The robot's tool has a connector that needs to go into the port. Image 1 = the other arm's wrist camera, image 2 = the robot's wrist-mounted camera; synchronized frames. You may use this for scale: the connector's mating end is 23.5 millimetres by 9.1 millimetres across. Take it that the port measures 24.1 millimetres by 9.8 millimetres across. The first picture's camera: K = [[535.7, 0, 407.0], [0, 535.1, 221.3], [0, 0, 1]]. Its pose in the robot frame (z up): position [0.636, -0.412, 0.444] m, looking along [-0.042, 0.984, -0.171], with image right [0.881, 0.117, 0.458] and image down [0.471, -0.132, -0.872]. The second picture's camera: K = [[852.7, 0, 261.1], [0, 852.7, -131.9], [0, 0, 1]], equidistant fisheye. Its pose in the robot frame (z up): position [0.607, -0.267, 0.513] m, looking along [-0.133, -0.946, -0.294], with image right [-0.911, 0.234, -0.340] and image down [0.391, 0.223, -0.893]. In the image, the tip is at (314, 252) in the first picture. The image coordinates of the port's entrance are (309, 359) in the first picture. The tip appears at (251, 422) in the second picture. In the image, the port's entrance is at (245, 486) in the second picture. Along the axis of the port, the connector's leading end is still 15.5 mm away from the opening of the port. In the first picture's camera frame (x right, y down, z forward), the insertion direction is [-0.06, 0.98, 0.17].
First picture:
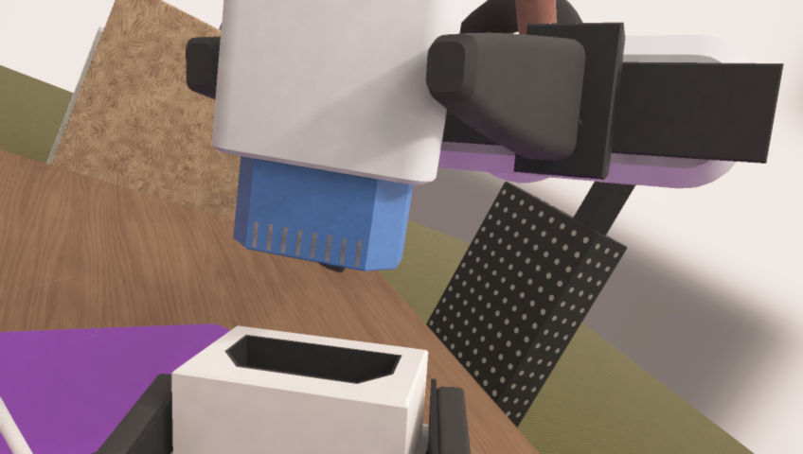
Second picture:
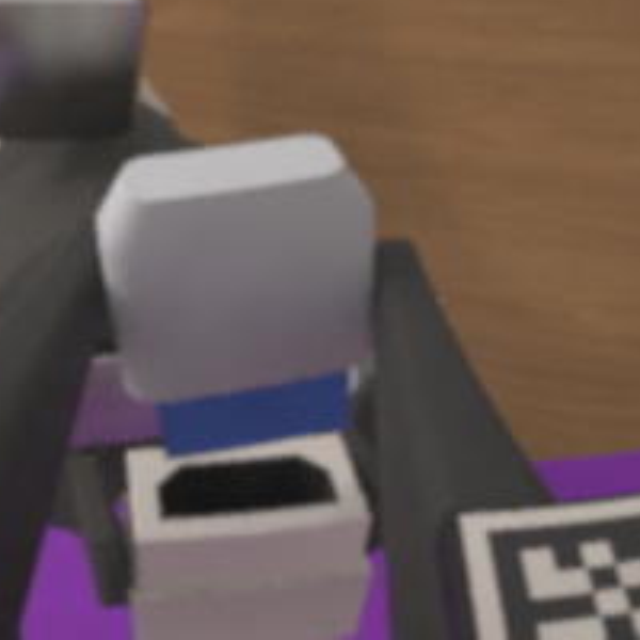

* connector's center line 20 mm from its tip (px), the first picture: (332, 108)
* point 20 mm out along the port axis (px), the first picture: (313, 222)
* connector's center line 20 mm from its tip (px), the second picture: (242, 313)
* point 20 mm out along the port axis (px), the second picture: (251, 395)
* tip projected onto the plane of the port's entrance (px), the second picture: (246, 490)
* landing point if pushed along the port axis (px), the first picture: (311, 356)
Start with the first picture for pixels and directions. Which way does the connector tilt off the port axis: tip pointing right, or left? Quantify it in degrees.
left, 5°
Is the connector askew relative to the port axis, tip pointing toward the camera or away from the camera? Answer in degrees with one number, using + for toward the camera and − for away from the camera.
-2
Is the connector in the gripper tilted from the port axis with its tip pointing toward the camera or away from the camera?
away
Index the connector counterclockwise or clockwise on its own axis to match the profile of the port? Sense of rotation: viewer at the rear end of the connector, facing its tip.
clockwise
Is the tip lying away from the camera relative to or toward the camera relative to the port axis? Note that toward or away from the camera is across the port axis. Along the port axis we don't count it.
away
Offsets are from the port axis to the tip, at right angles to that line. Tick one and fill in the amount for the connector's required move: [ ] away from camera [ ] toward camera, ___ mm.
Toward camera, 0.8 mm
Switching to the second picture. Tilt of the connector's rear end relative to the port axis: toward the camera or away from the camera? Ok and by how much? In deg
toward, 1°
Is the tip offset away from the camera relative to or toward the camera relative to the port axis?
toward
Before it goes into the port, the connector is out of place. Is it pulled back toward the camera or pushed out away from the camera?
Pulled back
